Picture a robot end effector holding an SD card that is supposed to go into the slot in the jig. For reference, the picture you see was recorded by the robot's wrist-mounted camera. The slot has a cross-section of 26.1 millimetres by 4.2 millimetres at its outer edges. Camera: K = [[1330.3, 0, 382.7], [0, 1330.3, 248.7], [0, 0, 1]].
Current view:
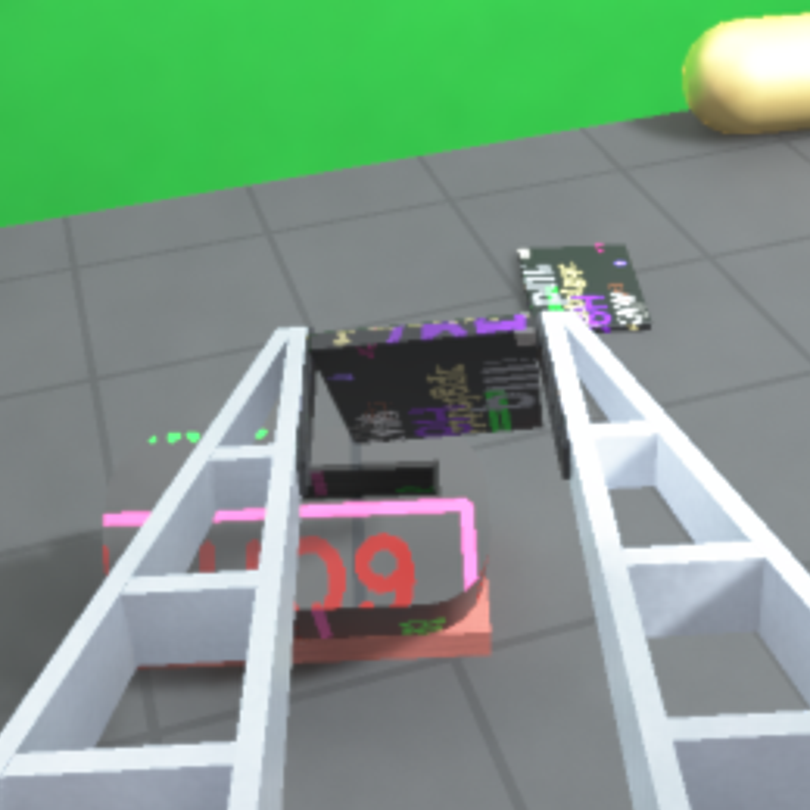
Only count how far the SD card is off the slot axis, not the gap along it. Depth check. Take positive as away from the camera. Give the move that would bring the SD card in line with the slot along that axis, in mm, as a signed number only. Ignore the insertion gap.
+1.1
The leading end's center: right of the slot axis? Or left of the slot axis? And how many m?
Right, 0.0146 m
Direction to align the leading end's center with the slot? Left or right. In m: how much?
Left, 0.0146 m
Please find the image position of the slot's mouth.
(343, 482)
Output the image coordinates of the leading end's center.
(447, 429)
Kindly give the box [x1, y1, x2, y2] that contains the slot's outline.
[251, 464, 435, 500]
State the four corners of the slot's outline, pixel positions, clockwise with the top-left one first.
(252, 472), (434, 464), (435, 493), (251, 500)
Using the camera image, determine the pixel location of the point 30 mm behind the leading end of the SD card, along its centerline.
(422, 339)
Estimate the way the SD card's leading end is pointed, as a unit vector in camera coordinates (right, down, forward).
[0.13, 0.44, 0.89]
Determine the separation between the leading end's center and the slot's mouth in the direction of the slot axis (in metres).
0.0225 m
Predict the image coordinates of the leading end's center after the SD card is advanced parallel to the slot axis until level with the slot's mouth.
(446, 482)
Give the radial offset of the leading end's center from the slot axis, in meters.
0.0146 m
